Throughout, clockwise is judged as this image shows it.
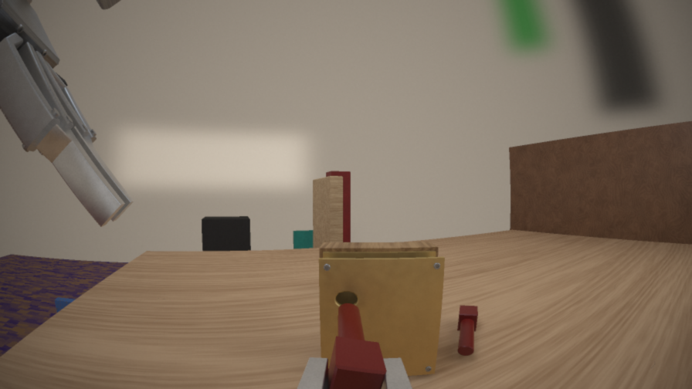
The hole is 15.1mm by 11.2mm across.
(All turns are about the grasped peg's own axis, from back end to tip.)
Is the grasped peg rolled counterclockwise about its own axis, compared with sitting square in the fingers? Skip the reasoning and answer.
no
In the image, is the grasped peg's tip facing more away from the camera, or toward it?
away
